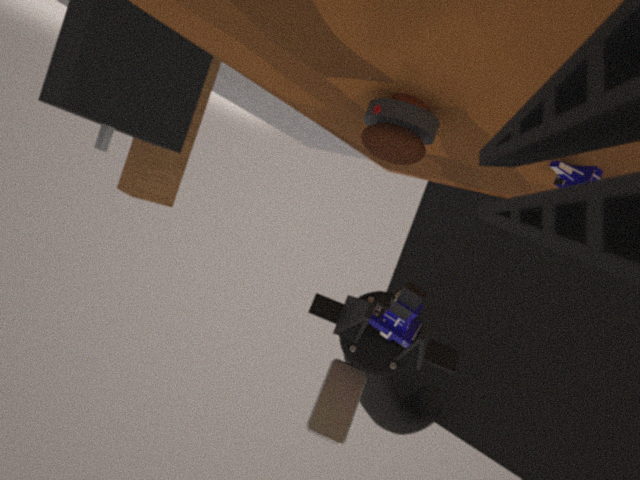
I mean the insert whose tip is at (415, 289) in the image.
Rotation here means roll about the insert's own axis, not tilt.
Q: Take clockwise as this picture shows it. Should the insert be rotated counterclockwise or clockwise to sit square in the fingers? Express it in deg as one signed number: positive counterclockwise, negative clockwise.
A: 12
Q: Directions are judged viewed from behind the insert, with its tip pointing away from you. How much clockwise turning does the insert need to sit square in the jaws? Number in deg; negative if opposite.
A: 12
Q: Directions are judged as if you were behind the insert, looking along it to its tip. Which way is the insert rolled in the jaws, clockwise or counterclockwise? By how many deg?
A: Counterclockwise, 12°
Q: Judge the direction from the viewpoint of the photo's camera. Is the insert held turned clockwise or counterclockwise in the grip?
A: Clockwise
